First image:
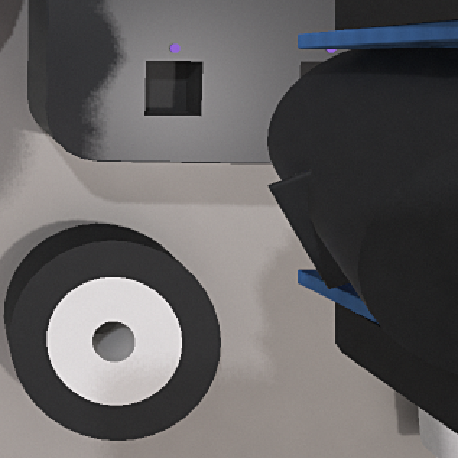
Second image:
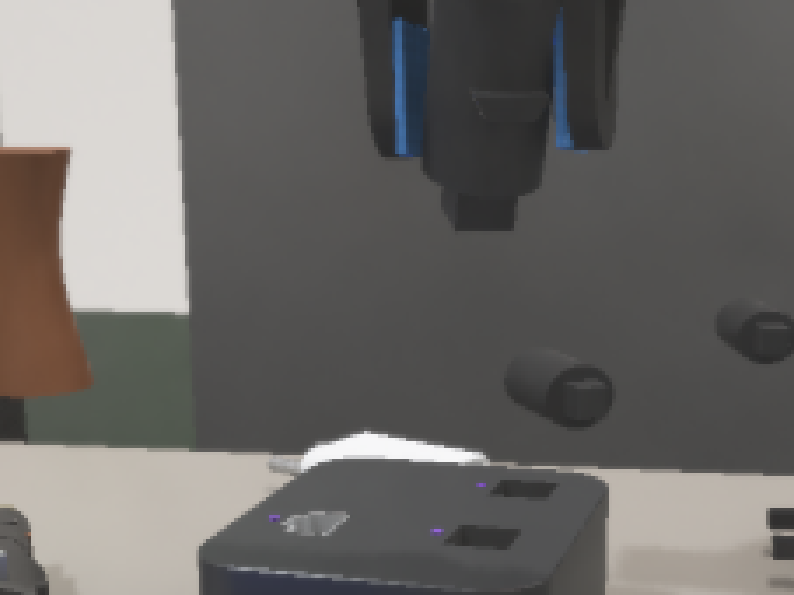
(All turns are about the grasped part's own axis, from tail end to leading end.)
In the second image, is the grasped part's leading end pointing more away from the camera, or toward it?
Away
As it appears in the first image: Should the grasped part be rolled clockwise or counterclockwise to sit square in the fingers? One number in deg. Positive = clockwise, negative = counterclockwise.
28
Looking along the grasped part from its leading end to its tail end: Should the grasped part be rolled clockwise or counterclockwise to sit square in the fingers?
Counterclockwise
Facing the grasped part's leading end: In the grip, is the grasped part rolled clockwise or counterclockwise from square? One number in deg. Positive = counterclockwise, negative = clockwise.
-28
